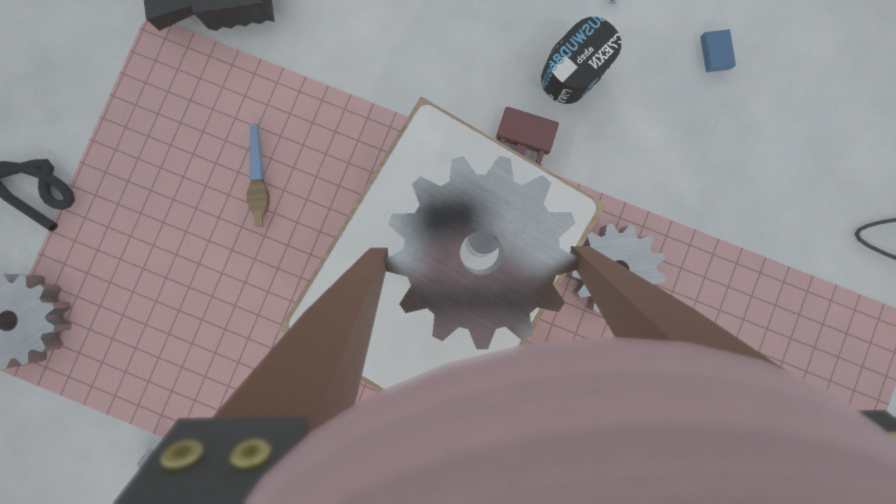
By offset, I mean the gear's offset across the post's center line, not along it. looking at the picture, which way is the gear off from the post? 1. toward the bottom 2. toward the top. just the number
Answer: 1

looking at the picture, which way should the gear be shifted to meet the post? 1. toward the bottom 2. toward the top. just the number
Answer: 2

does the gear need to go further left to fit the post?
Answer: no

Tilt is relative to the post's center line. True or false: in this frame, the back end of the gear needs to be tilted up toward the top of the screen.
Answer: True

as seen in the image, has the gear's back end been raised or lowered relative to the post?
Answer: it's been lowered.

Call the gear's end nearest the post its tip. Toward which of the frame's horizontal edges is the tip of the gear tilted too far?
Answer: Toward the top edge
